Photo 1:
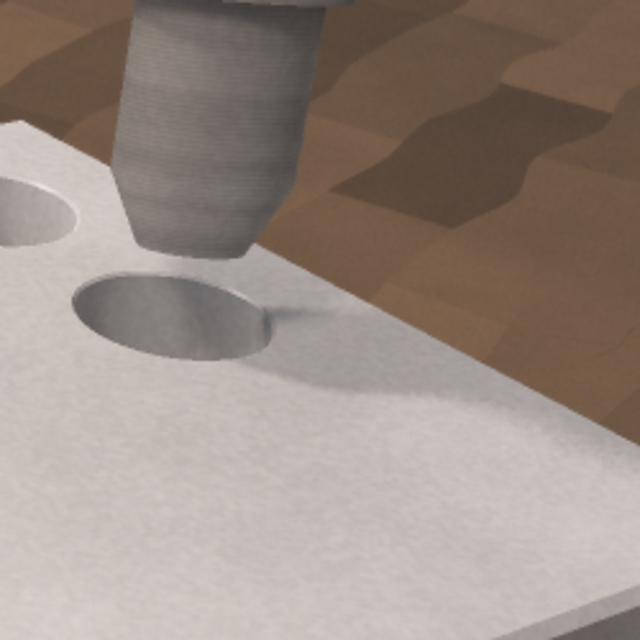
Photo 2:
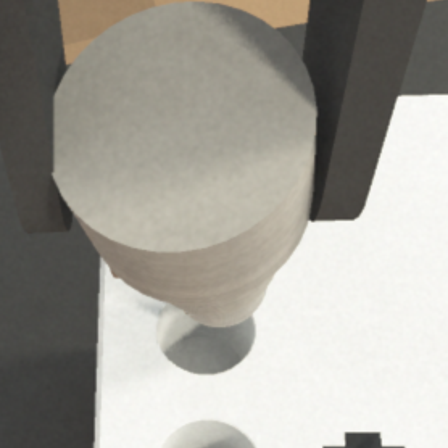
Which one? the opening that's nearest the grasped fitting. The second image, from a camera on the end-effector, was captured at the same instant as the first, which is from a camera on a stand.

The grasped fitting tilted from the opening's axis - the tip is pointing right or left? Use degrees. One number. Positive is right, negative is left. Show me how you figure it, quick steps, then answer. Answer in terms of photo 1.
Tip at [190, 248]
10 mm back along its center line: [211, 115]
If it were straight, that would be at [217, 123]
The difference has a component of 7.4 px left
At about 13.9 px/mm, that's 7.4 / 13.9 = 0.5 mm
Its upper end leans asin(0.5 / 10) = 3° that way, so its tip points right
Final answer: 3
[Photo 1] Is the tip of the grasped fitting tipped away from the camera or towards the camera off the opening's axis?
Towards
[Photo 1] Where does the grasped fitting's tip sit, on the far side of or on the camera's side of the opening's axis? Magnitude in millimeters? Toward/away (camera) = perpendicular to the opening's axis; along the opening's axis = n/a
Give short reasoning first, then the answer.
Photo 1: tip at [190, 248], opening at [173, 314]
Photo 2: tip at [223, 293], opening at [205, 329]
Let g be the gap along the axis, d the offset away from photo 1's camera, and s the offset to the right in photo 1
s ≈ 0.2 mm
In photo 1 it looks 5.1 mm out along the axis: 0.91 g + 0.41 d = 5.1
In photo 2 it looks 5.5 mm out along the axis: 0.44 g - 0.64 d + 0.63 s = 5.5
Solving: g = 7.2 mm, d = -3.5 mm
Final answer: Camera's side, 3.5 mm
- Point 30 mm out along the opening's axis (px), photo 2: [212, 223]
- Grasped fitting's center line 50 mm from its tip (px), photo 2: [180, 136]
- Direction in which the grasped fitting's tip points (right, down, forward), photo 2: [0.21, 0.20, 0.96]
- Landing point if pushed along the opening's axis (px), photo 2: [221, 314]
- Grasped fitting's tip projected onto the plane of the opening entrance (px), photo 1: [171, 333]
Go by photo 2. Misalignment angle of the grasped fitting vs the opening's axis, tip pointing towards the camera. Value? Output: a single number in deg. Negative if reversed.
-12
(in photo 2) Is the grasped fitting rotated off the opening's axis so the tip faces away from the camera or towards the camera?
Away
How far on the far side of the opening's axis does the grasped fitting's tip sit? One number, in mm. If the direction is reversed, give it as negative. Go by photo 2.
2.7
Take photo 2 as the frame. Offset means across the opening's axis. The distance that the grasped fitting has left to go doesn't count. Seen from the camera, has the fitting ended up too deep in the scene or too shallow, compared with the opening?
Too deep
